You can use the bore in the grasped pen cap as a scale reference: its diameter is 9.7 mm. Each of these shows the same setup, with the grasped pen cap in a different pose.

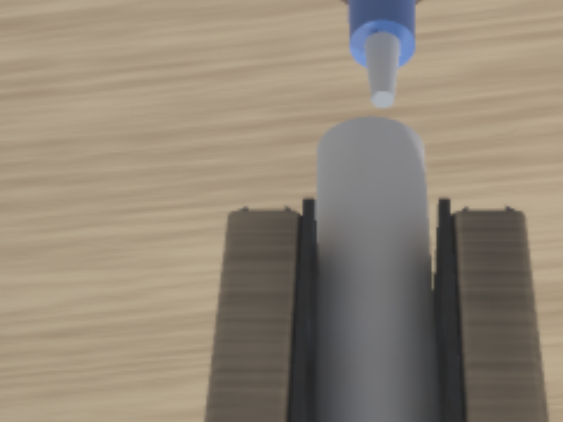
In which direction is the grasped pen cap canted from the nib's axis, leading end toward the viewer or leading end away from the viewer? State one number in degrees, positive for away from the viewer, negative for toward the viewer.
-5
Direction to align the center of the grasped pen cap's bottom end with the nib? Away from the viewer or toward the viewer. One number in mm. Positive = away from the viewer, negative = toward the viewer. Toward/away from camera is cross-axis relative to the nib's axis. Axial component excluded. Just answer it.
-0.6
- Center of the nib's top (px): [382, 99]
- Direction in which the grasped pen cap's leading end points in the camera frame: [-0.03, -0.77, 0.63]

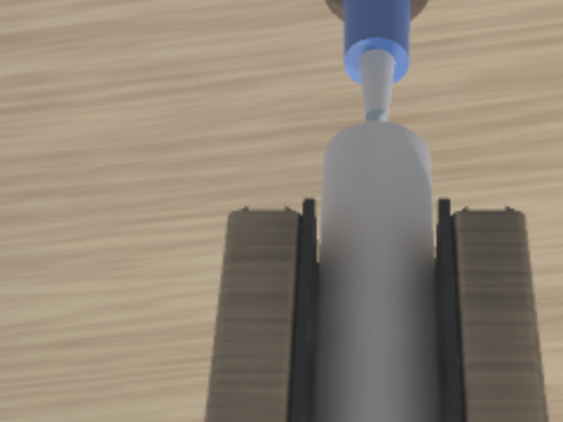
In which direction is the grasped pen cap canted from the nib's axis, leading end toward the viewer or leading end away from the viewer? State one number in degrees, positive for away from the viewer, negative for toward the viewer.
0
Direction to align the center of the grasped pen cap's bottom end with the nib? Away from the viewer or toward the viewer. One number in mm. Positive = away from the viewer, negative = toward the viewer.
0.0
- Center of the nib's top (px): [376, 117]
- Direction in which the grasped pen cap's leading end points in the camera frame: [0.00, -0.71, 0.70]

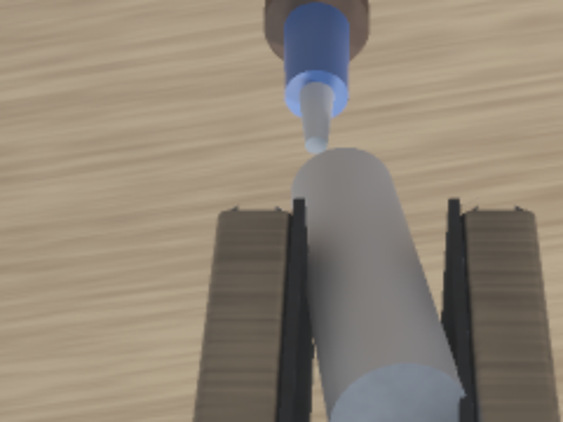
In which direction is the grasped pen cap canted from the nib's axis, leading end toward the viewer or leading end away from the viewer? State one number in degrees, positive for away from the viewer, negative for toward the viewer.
15
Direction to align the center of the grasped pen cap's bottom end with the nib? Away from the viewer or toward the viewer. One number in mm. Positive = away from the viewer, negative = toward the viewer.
-1.0
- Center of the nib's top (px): [316, 145]
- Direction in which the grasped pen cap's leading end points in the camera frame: [-0.14, -0.44, 0.89]

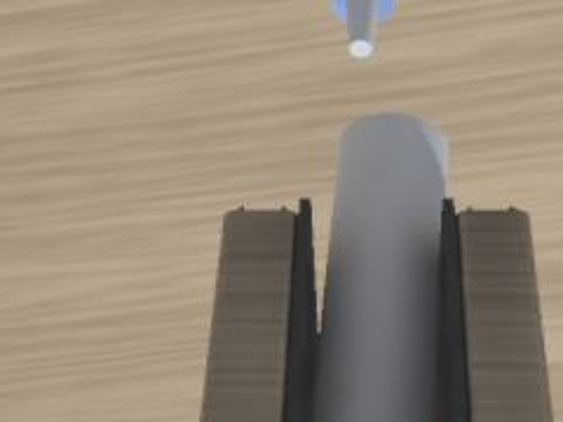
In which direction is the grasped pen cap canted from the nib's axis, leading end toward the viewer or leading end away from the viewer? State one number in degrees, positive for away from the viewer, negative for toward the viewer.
-12
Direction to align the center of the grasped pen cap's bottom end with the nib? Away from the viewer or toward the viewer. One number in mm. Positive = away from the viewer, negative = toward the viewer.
0.7
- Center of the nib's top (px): [360, 49]
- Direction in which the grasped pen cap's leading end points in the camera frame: [0.07, -0.83, 0.55]
